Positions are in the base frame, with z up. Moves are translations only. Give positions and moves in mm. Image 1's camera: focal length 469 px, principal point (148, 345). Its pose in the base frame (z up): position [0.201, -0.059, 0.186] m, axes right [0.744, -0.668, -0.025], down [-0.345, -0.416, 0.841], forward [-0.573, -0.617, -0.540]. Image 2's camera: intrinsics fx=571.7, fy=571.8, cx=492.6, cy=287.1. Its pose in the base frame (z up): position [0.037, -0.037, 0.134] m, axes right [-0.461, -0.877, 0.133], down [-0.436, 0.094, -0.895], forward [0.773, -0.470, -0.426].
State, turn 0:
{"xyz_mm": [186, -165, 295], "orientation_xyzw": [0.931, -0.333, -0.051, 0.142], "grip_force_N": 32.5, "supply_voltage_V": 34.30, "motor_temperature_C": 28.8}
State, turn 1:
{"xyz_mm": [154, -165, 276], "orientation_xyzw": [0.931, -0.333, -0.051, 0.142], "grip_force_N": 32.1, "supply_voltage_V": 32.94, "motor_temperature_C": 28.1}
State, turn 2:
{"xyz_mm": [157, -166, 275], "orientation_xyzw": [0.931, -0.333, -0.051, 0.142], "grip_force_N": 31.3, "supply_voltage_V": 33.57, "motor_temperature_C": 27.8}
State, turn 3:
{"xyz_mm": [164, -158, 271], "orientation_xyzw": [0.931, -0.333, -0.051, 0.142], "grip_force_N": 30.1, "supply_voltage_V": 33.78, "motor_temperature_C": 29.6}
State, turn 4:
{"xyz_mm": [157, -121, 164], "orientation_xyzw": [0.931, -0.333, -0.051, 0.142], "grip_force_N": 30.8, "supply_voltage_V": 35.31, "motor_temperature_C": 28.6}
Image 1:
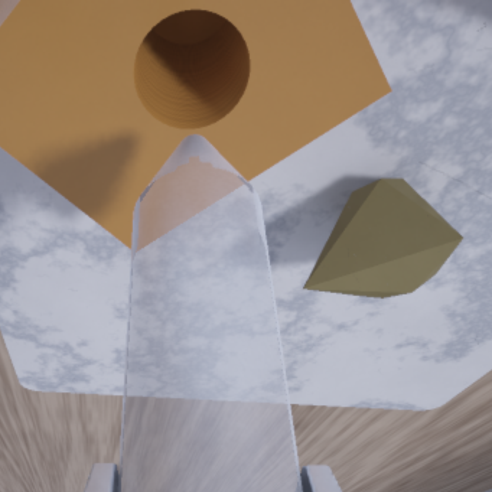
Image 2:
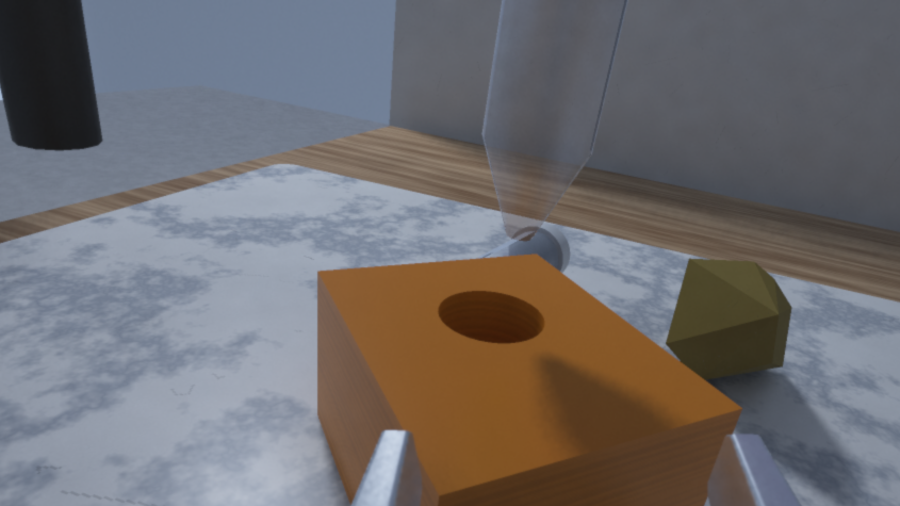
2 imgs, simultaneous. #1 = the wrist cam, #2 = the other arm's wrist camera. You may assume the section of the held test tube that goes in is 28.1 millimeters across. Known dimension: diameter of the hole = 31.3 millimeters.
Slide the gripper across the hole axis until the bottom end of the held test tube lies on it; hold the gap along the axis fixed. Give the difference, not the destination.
[3, 3, 0]
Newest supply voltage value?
35.31 V
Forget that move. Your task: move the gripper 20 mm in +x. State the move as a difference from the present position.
[20, 0, 0]
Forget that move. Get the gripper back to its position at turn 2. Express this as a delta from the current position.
[0, -45, 111]
